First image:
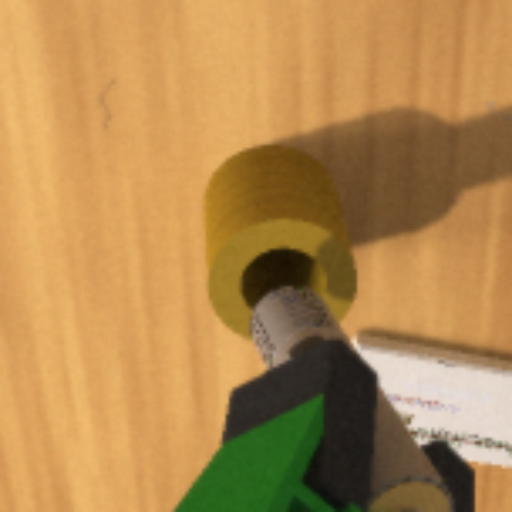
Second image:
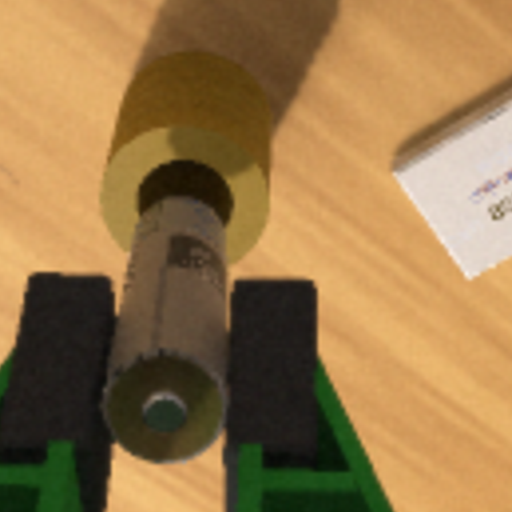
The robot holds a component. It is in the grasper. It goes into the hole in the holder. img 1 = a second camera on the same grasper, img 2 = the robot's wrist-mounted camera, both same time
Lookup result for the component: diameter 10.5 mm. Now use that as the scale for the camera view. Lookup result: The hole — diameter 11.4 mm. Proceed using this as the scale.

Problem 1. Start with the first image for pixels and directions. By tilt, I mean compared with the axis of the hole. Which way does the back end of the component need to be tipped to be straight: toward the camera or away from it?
The back end needs to be tipped away from the camera.

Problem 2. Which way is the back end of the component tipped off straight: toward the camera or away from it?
The back end is tipped toward the camera.

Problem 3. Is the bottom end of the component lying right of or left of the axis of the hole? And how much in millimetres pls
0.1 mm right

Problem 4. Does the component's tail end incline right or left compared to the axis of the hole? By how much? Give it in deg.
11° right

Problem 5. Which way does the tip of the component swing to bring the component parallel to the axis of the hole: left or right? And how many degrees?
11° right
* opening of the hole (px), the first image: [283, 285]
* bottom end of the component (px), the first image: [289, 322]
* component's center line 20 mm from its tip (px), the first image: [335, 400]
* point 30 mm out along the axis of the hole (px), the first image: [303, 424]
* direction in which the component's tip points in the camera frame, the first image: [-0.39, -0.51, 0.77]
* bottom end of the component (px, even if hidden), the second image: [180, 241]
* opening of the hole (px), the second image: [184, 203]
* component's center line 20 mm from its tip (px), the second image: [174, 305]
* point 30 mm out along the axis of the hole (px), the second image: [165, 349]
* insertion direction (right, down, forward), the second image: [-0.02, -0.54, 0.84]
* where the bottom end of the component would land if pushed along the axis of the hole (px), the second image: [185, 203]
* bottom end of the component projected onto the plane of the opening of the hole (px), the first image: [284, 285]
